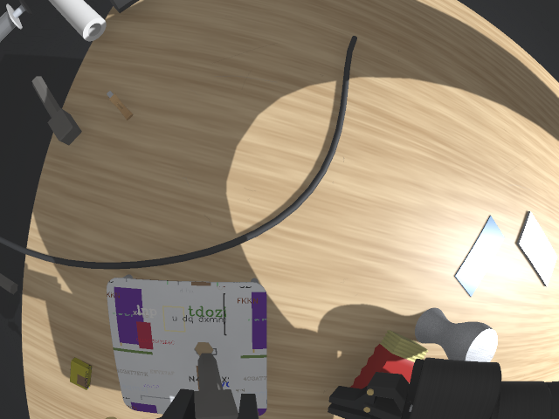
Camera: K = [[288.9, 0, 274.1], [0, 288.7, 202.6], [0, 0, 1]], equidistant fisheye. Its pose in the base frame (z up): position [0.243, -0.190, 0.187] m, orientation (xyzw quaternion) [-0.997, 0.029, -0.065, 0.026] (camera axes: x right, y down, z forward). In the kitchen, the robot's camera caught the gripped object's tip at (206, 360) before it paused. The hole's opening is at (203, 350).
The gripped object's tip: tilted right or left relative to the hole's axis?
left
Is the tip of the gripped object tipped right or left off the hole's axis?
left
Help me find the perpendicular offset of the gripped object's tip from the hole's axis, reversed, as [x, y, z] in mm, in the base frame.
[-2.7, 1.2, 0.0]
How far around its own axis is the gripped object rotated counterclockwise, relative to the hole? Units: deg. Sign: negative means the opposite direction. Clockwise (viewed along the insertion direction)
0.2
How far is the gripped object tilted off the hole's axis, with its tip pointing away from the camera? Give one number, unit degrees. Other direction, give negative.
6.7
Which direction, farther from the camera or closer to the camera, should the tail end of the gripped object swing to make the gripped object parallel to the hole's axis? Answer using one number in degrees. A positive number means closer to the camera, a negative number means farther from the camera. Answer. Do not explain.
-6.7
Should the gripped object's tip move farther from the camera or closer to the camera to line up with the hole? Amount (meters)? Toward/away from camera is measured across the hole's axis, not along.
closer, 0.0003 m
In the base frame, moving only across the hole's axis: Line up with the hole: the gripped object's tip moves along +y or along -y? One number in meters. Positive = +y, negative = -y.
0.0012
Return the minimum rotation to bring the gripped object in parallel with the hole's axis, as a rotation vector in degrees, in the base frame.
[4, -9, 0]
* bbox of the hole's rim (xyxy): [194, 342, 213, 357]
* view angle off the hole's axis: 26.8 degrees
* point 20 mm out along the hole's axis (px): (200, 365)
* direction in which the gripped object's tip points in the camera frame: [-0.27, 0.14, 0.95]
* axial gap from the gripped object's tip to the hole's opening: 0.0114 m
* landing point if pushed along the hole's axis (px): (208, 351)
